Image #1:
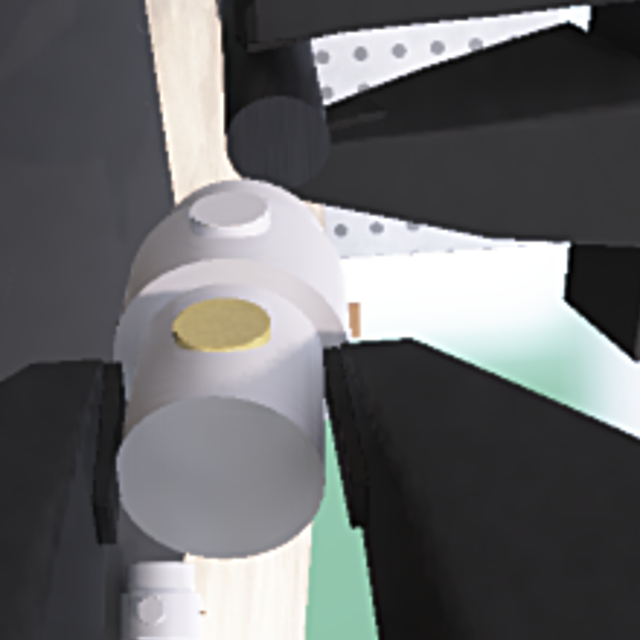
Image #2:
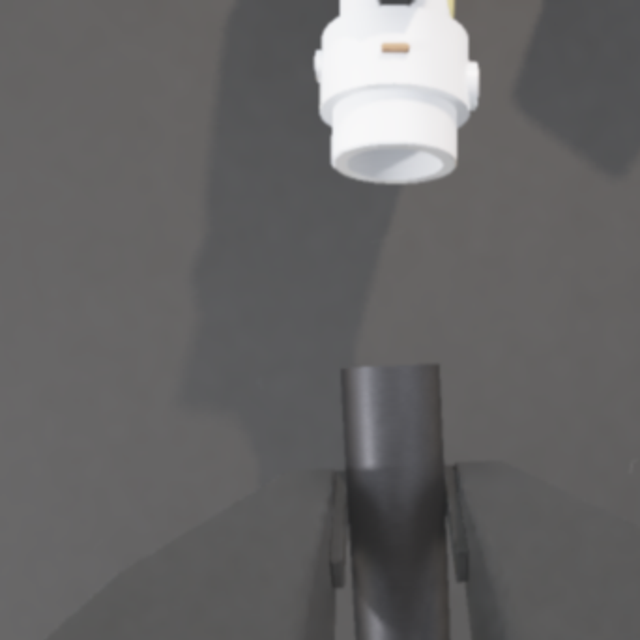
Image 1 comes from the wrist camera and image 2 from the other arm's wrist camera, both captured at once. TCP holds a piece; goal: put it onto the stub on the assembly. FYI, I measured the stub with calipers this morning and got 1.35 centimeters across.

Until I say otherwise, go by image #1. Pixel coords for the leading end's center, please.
[242, 255]
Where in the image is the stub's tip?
[277, 144]
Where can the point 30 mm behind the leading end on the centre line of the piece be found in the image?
[225, 424]
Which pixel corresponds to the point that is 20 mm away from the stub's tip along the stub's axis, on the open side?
[287, 225]
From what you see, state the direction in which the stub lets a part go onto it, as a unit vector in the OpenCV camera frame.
[0.03, -0.57, 0.82]
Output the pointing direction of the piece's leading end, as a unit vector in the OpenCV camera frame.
[0.10, -0.52, 0.85]
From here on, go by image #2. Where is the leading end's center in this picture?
[394, 164]
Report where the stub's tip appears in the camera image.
[389, 366]
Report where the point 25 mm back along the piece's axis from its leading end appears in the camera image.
[395, 16]
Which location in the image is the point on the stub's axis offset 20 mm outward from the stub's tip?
[382, 220]
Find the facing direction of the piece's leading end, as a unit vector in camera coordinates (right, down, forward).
[-0.02, 1.00, -0.01]
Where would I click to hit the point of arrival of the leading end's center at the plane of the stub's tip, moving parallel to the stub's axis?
[405, 366]
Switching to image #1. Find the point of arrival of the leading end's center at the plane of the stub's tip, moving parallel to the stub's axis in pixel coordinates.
[235, 131]
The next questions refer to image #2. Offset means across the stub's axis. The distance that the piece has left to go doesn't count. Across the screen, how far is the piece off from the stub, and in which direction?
2 mm to the right
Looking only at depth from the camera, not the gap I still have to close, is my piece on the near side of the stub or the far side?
It's on the far side.
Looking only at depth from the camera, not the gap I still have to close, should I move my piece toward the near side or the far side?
Toward the near side.
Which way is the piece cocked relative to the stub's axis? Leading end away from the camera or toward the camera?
toward
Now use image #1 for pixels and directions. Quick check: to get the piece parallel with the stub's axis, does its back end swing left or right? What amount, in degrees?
right, 4 degrees
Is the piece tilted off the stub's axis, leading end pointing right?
yes
